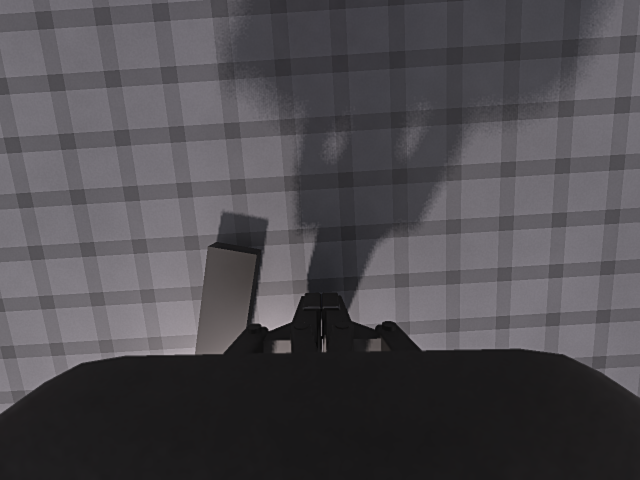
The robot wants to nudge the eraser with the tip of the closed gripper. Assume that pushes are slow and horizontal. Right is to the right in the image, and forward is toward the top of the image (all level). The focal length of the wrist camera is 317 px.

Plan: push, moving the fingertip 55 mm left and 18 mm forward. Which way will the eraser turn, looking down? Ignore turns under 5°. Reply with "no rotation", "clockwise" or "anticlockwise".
anticlockwise

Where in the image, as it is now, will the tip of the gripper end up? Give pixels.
(196, 278)

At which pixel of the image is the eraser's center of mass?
(228, 303)

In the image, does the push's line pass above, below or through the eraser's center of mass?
Above it

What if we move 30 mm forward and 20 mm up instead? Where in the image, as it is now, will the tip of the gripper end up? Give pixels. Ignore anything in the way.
(322, 262)

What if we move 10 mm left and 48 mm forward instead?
(297, 209)

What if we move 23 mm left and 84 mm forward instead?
(265, 120)

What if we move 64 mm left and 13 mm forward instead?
(175, 290)

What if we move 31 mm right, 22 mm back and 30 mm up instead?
(406, 409)
